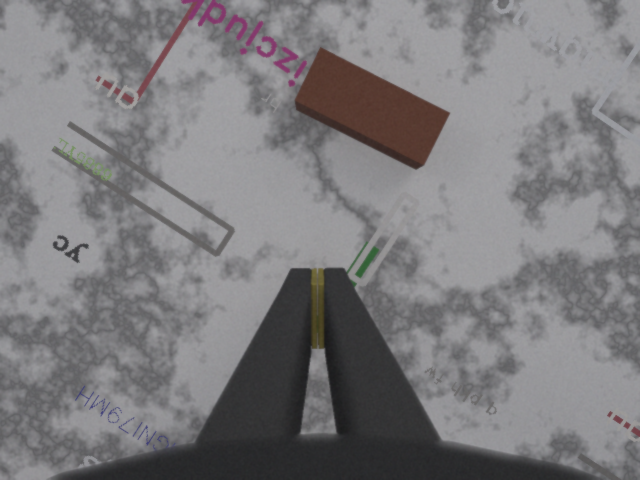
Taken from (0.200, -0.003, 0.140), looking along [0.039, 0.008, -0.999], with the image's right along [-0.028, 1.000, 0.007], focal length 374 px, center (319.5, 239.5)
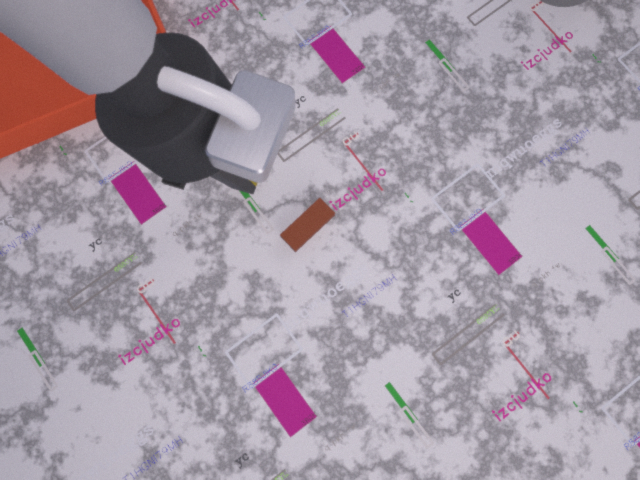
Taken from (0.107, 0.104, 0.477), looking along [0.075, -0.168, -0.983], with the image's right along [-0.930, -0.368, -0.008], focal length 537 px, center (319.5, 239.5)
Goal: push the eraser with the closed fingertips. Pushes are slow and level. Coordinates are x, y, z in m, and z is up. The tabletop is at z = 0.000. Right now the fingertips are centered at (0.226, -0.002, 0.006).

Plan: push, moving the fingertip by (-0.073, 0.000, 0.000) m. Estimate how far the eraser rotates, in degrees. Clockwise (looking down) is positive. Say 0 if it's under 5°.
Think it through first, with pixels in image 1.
The push goes from (317, 298) to (323, 93).
In image 1, it goes mostly up.
The center of mass is at (370, 111).
The push's line passes left of the center of mass.
Pushing up, left of the center of mass, turns it clockwise.
Answer: 39

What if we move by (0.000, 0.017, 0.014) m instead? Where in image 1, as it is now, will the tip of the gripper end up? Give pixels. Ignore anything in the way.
(370, 308)

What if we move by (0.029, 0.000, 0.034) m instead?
(314, 429)
